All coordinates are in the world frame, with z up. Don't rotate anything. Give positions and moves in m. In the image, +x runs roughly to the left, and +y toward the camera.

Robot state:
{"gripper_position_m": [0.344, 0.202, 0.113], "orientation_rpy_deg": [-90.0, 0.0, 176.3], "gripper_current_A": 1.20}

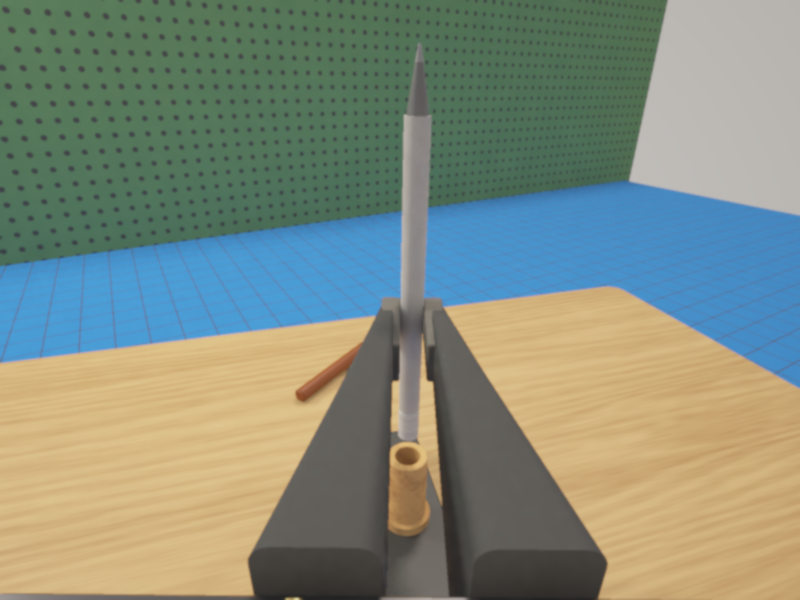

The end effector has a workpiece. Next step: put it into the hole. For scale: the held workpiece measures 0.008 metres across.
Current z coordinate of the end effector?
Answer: 0.113 m
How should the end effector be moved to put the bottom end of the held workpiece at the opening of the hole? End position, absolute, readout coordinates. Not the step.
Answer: [0.344, 0.202, 0.102]
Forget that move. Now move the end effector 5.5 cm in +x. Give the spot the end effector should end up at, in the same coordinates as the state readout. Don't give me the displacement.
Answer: [0.399, 0.202, 0.113]
